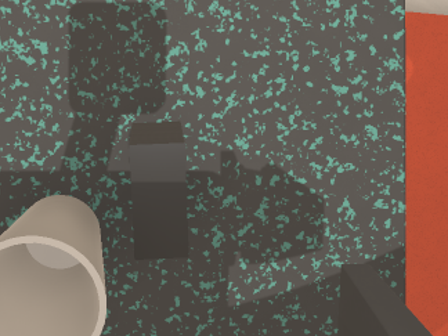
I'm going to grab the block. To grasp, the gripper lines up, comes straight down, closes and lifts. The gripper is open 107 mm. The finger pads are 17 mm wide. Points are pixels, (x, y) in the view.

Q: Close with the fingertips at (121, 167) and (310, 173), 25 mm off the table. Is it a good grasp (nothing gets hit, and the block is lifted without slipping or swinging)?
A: Yes
